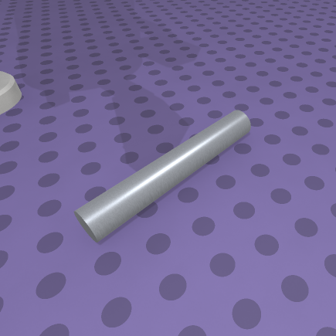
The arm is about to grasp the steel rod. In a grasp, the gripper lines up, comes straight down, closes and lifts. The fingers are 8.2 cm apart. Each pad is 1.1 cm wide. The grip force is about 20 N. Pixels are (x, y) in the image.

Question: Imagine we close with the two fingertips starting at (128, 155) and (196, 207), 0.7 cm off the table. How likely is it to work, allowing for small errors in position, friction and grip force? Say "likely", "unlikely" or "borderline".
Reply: likely
